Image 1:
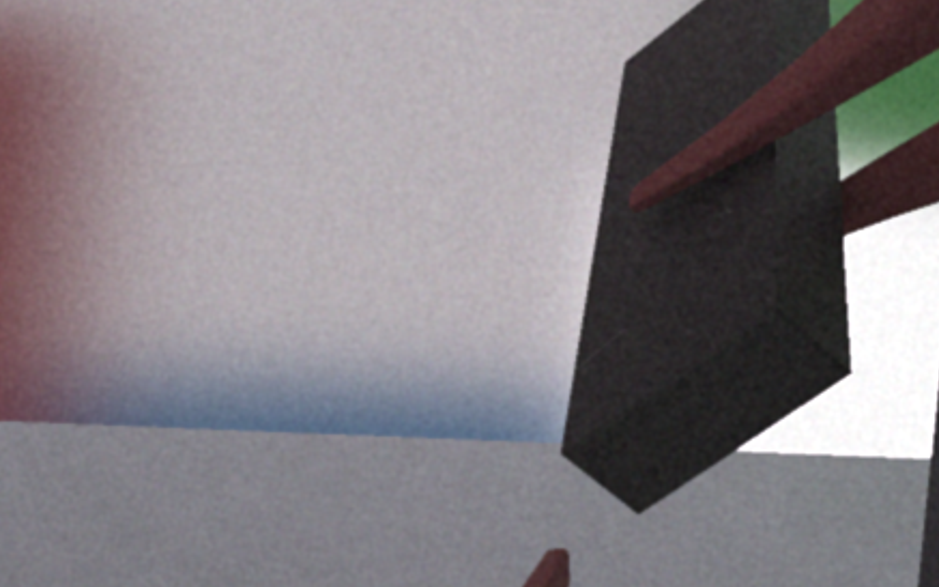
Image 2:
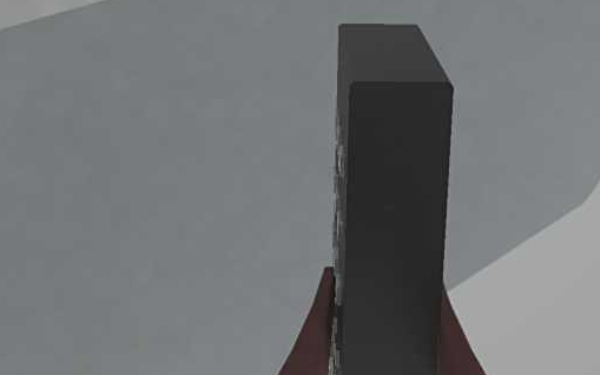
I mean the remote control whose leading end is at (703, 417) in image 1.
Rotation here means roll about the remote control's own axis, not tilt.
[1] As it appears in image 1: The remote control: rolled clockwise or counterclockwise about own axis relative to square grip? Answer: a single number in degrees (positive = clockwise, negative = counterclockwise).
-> -5

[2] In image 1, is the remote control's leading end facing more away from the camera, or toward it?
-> Toward

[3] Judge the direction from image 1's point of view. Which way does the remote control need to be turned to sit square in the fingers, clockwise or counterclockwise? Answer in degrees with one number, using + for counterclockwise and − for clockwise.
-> -5

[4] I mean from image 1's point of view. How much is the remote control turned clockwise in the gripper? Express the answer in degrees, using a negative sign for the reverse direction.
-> -5
